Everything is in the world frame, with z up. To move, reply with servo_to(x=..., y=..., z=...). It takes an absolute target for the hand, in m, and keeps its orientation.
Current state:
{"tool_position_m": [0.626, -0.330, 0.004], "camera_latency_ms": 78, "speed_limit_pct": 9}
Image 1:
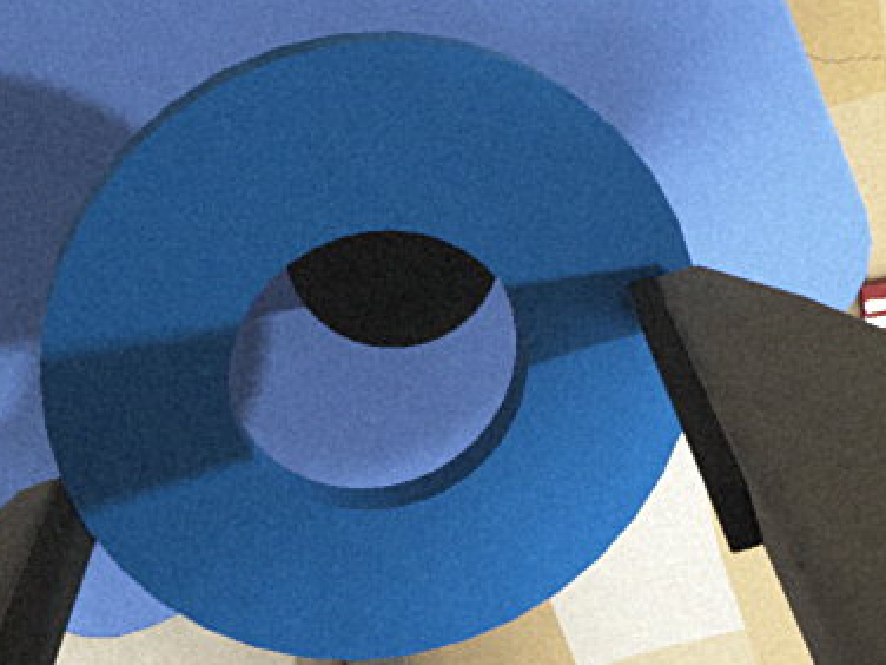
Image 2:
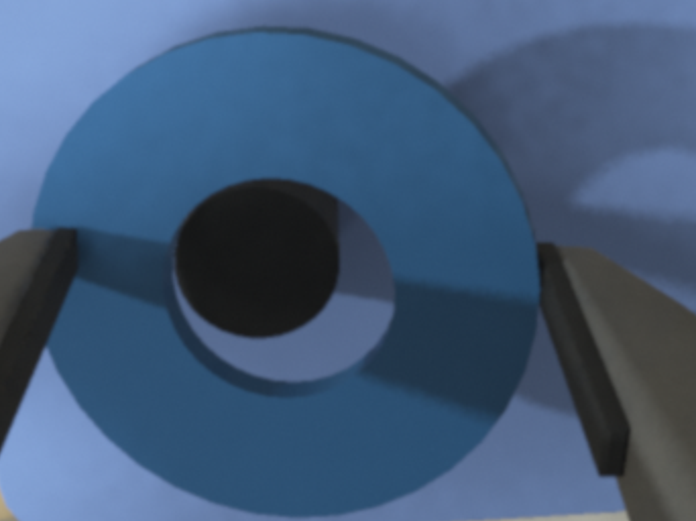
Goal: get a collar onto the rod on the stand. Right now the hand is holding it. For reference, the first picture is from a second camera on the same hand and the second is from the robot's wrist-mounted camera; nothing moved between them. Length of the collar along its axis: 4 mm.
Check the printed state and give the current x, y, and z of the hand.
[0.626, -0.330, 0.004]
